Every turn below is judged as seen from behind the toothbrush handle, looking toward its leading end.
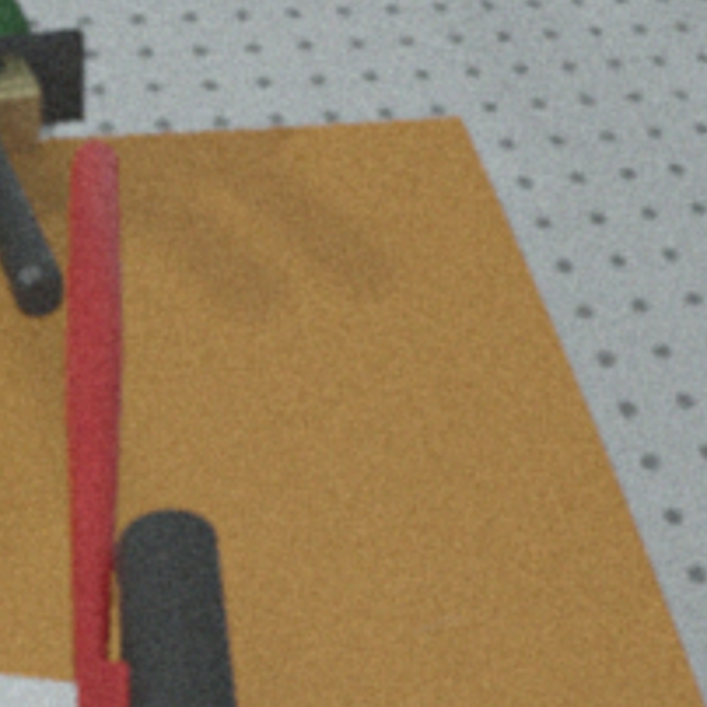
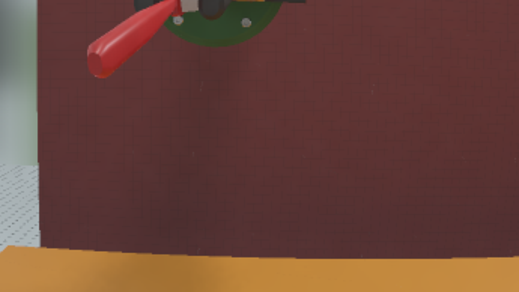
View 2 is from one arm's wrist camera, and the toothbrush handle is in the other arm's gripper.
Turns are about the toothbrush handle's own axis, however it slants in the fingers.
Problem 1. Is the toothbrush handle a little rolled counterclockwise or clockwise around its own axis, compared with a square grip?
Clockwise

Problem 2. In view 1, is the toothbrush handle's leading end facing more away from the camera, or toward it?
Away

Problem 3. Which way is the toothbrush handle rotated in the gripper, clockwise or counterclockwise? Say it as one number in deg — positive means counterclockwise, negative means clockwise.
-7.8
